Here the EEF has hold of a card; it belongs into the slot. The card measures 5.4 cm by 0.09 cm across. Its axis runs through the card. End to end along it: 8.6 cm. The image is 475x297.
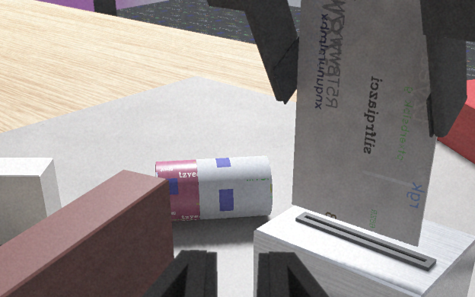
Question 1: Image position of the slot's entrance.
(361, 237)

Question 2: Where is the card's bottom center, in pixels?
(351, 224)

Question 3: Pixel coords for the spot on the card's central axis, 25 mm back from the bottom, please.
(357, 164)

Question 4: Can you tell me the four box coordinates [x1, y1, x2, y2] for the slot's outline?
[307, 216, 423, 260]

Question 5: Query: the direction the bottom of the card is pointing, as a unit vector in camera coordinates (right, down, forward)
[0.00, 0.86, 0.51]

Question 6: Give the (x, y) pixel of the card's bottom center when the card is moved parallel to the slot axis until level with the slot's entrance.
(349, 246)

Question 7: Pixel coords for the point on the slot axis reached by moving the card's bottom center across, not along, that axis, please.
(364, 215)

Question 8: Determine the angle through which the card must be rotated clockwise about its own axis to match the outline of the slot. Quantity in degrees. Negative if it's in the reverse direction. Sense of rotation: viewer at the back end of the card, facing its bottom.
3

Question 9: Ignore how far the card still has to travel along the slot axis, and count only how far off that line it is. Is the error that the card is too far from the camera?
No

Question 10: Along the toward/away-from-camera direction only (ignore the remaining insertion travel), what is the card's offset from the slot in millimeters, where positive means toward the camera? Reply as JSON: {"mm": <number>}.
{"mm": 8}

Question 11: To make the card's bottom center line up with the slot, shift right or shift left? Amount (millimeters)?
5 mm right

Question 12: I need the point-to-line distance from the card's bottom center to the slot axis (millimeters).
10
